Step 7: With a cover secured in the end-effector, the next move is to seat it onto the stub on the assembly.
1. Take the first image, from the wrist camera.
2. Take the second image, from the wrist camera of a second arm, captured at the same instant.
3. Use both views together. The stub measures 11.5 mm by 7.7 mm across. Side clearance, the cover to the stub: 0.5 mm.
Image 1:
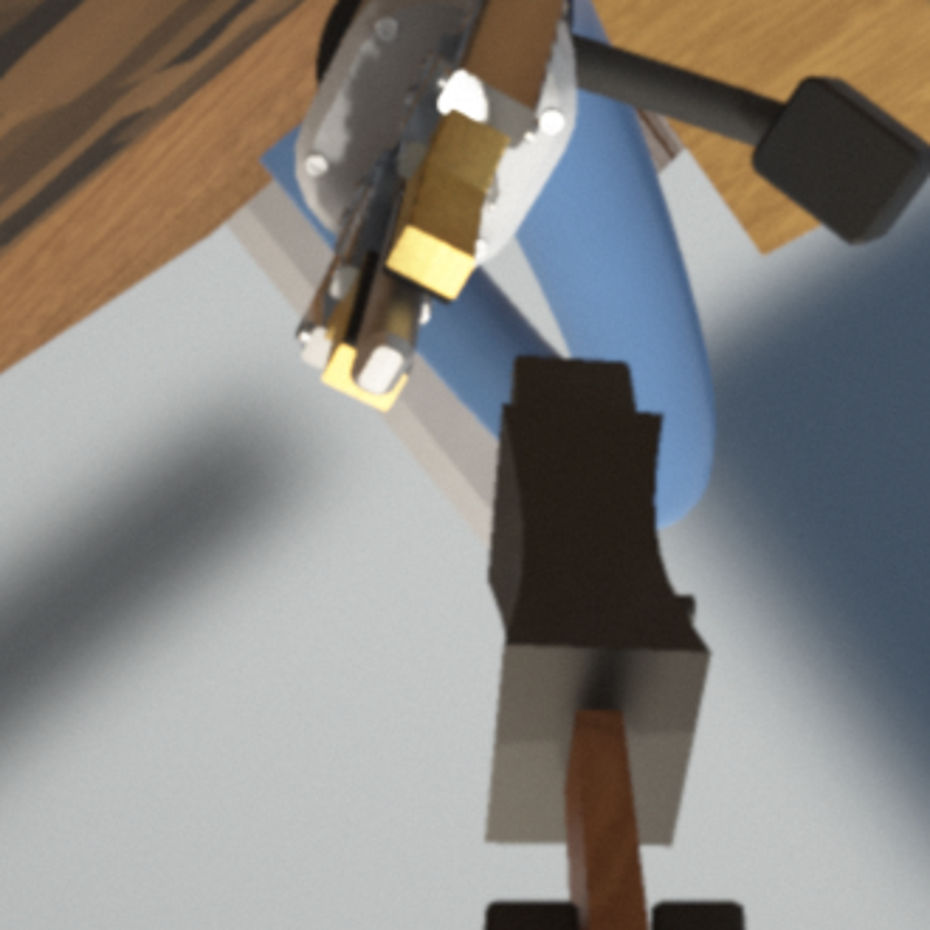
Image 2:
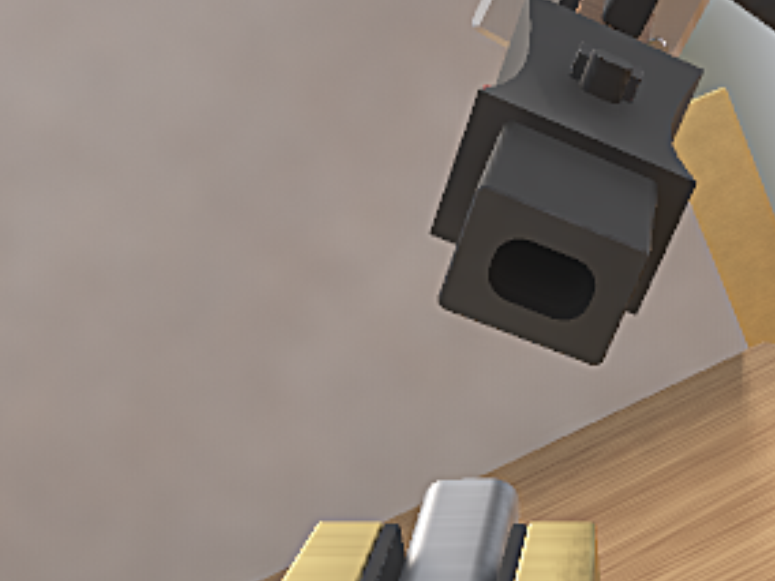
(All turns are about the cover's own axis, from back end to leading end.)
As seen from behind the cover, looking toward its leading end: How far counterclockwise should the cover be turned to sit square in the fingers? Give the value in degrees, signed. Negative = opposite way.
6
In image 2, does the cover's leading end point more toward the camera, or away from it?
toward
